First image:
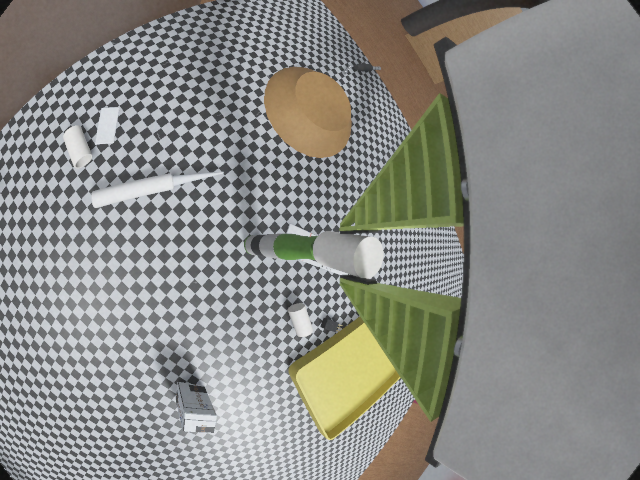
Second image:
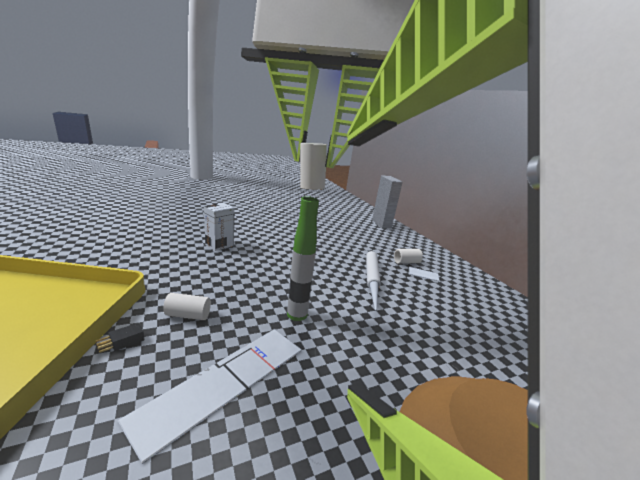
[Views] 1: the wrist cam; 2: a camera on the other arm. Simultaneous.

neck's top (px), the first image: x=320, y=248
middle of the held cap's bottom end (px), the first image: x=327, y=248
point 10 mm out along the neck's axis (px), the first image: x=332, y=248
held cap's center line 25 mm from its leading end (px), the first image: x=361, y=256
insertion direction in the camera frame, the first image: [-0.59, 0.00, 0.81]
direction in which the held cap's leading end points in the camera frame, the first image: [-0.56, -0.11, 0.82]
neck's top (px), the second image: x=310, y=199
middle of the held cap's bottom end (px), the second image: x=312, y=187
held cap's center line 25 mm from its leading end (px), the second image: x=313, y=150
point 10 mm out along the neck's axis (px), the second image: x=311, y=185
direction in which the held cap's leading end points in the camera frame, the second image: [-0.03, 0.94, 0.35]
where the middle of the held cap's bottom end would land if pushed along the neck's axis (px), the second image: x=311, y=198
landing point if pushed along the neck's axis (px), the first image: x=317, y=247
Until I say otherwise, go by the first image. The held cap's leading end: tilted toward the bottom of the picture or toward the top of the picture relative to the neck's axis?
up
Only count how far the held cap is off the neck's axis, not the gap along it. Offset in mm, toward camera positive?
1.9 mm
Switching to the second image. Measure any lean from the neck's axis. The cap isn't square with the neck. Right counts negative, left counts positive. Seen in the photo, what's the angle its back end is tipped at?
5°
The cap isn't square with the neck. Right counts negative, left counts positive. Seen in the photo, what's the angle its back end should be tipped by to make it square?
-5°
